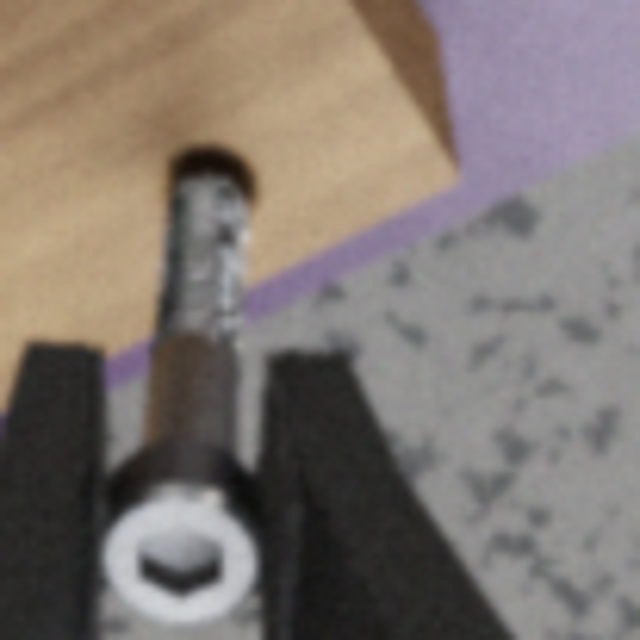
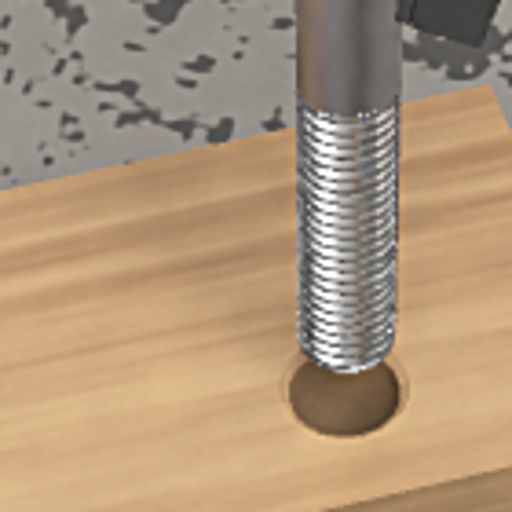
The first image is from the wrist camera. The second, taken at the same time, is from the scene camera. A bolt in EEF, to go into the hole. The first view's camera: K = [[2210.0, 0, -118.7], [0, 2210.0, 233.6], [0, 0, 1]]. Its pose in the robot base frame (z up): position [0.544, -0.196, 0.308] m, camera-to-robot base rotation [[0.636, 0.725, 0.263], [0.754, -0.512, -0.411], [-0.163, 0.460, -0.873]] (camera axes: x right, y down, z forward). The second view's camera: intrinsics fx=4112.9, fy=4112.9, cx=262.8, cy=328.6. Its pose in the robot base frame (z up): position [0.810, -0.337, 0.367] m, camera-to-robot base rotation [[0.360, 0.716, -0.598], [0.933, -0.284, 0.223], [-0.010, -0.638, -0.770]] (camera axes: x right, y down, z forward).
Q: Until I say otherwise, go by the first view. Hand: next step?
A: It's lined up and straight, so push it straight in.
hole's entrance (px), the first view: (209, 189)
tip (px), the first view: (206, 212)
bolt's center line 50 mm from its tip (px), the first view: (184, 507)
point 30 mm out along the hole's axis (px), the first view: (197, 342)
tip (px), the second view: (346, 337)
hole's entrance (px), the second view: (344, 387)
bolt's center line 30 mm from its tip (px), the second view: (348, 76)
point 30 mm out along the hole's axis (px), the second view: (346, 133)
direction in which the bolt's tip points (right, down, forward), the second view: [0.01, 0.64, 0.77]
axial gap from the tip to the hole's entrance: 5.8 mm
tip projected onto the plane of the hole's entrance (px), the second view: (345, 383)
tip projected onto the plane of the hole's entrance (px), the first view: (208, 185)
